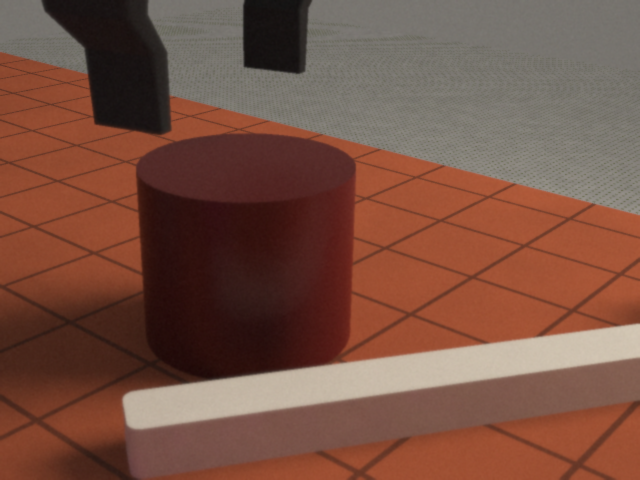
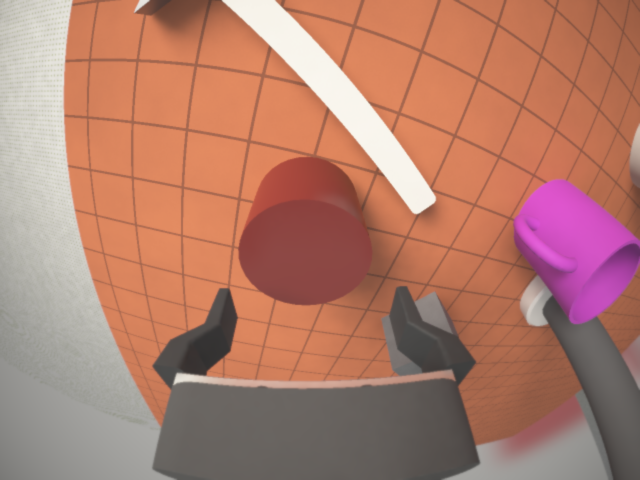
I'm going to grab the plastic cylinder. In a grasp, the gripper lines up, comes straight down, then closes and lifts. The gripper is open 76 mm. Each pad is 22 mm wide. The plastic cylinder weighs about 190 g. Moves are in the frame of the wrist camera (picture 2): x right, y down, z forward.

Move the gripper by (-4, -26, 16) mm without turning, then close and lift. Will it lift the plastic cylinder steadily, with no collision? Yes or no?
Yes
